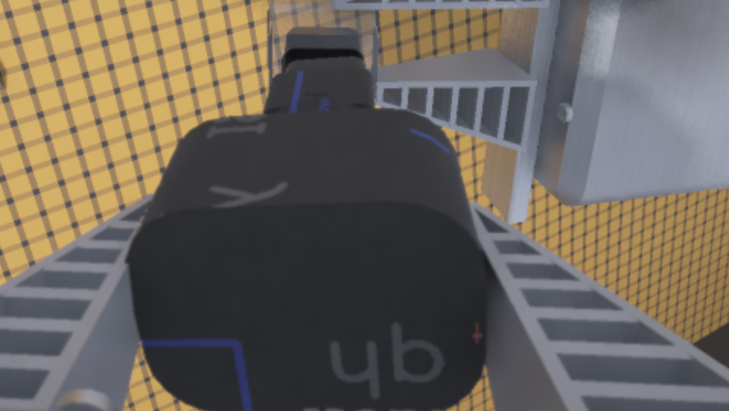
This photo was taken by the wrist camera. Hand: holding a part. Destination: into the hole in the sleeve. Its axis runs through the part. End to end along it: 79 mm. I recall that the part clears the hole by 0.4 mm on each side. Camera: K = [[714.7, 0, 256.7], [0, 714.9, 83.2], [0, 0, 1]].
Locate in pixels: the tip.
(326, 75)
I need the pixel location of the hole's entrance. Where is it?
(322, 67)
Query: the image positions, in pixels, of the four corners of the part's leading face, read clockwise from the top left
(287, 60), (363, 55), (365, 90), (291, 94)
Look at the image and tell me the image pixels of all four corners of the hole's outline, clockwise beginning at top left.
(283, 48), (363, 49), (361, 86), (283, 85)
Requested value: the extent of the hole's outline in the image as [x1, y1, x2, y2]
[283, 48, 363, 86]
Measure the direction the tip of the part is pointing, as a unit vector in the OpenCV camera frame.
[0.12, -0.40, 0.91]
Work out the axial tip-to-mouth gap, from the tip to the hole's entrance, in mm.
9 mm
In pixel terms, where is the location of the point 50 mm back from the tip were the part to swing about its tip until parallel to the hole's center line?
(330, 193)
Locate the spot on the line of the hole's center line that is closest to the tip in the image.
(322, 83)
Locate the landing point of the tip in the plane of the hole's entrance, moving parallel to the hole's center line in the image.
(326, 60)
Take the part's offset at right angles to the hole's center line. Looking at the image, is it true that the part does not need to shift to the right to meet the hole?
Yes
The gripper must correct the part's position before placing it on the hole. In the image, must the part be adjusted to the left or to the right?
To the left
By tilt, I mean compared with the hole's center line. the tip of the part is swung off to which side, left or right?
right
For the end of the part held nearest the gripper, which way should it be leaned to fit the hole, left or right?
right
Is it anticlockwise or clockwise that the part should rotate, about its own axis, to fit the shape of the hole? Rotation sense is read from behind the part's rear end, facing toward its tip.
clockwise
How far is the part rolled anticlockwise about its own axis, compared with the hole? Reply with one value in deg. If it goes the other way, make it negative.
6
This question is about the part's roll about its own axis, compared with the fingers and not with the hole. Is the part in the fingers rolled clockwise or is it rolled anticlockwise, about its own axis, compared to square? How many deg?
anticlockwise, 6 deg
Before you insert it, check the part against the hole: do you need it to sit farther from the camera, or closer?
Farther
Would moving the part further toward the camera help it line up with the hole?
No
